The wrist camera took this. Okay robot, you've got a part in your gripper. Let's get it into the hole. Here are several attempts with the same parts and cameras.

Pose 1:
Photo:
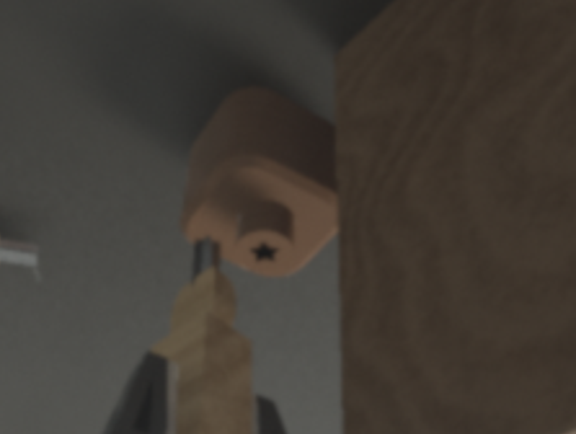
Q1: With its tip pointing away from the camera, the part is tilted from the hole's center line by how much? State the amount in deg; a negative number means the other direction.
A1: 2
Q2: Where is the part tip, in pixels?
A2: [207, 243]
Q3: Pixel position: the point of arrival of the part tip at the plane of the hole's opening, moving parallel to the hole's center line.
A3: [207, 242]

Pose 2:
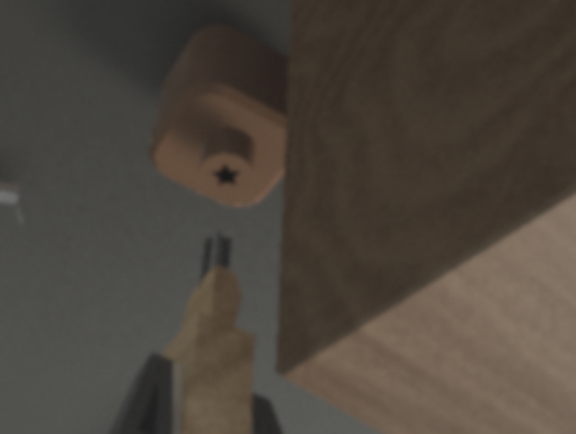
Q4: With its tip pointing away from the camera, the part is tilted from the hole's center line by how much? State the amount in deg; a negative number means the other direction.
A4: 0
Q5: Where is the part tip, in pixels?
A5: [219, 240]
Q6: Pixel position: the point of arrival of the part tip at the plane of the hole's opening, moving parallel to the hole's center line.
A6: [226, 175]

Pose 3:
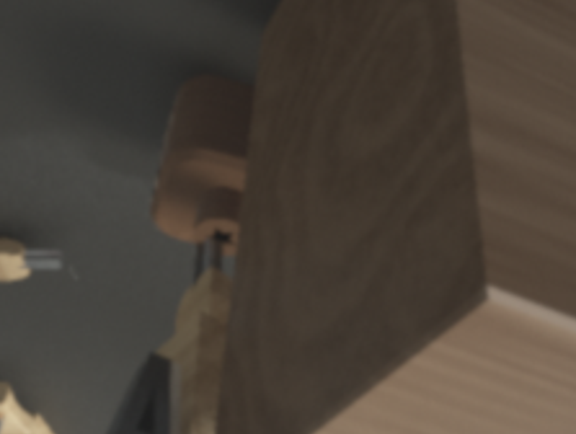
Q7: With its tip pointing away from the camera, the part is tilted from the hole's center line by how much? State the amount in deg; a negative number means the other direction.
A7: 8
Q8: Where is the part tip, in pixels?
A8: [210, 245]
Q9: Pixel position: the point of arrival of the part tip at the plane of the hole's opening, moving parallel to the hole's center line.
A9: [213, 222]

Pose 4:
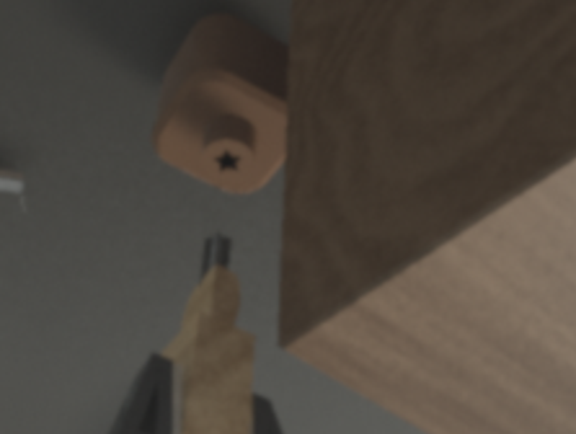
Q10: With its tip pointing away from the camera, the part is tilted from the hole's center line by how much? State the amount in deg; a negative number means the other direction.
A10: 0
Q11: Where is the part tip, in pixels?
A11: [218, 240]
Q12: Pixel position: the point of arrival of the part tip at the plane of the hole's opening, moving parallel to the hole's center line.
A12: [227, 161]

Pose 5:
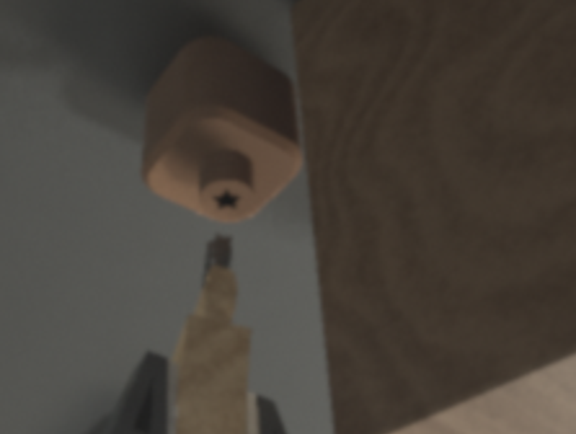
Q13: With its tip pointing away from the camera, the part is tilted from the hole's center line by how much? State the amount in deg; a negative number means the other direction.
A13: 4
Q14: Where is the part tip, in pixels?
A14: [221, 241]
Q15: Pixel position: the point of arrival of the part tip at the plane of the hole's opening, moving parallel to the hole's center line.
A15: [220, 196]
